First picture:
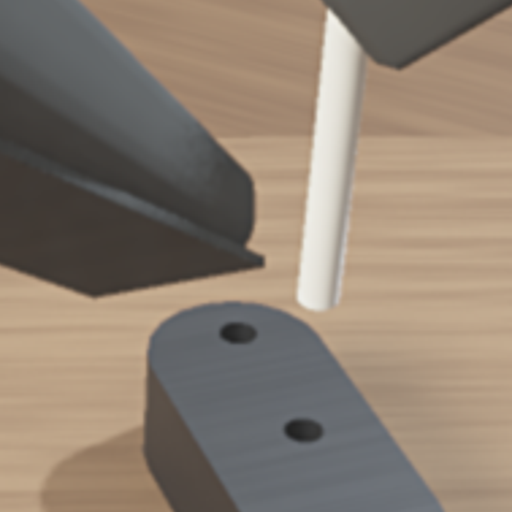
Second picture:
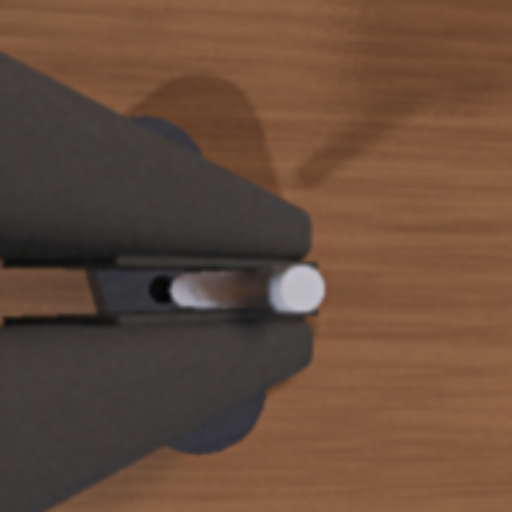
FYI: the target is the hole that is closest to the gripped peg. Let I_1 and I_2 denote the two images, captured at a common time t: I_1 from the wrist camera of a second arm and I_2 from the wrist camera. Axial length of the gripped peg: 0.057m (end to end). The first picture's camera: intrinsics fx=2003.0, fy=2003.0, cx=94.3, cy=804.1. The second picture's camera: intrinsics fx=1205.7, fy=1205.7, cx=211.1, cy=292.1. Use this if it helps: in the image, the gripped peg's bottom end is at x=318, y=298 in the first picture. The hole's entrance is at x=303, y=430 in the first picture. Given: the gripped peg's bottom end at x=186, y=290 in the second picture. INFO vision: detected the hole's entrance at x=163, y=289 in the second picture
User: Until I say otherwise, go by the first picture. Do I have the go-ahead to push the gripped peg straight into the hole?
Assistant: Yes. It's lined up and straight, so guide it straight in.
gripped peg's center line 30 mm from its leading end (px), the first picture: x=347, y=46
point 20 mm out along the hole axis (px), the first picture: x=320, y=286
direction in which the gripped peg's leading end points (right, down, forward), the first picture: [-0.02, 0.67, 0.74]
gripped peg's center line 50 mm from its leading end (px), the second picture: x=282, y=289
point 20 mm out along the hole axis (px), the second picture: x=188, y=290
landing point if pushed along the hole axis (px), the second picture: x=163, y=289
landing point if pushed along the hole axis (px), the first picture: x=303, y=430
